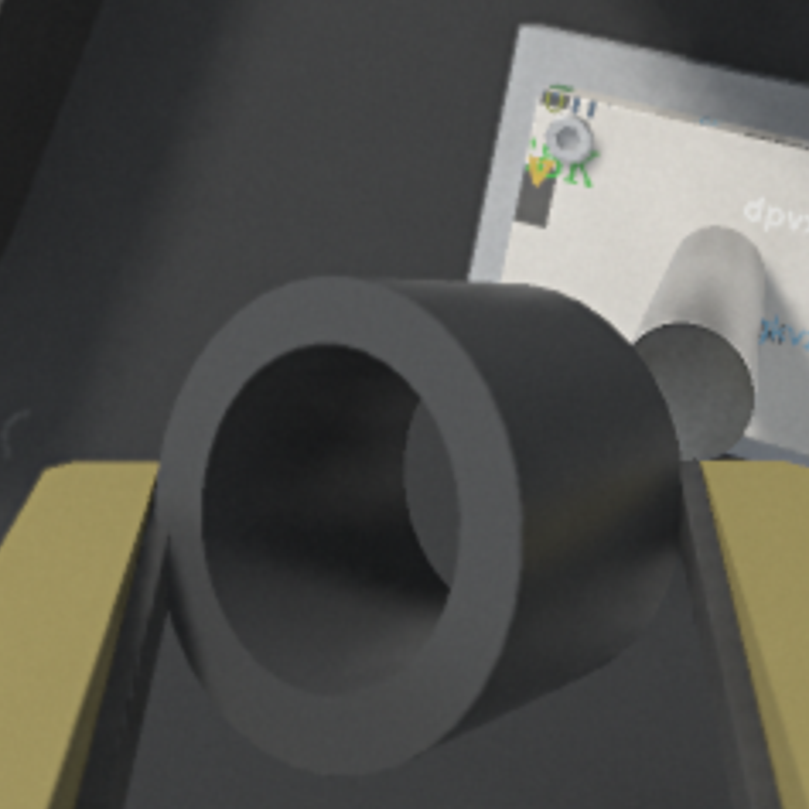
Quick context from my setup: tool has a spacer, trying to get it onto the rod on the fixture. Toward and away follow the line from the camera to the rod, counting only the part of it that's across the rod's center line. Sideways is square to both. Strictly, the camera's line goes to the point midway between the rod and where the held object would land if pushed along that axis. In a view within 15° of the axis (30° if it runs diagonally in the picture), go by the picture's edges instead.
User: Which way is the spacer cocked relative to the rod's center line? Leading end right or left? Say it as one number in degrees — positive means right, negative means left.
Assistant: 21.5
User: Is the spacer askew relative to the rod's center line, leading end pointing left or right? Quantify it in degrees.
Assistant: Right, 21.5°
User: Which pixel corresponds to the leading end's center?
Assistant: (513, 475)
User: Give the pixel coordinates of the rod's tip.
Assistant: (684, 392)
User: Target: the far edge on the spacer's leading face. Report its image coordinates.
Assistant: (437, 645)
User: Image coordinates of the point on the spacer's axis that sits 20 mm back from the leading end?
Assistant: (333, 510)
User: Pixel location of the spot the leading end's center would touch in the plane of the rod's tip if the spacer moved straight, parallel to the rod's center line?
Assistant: (587, 353)
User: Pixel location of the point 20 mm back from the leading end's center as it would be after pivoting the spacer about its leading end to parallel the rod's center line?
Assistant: (439, 598)
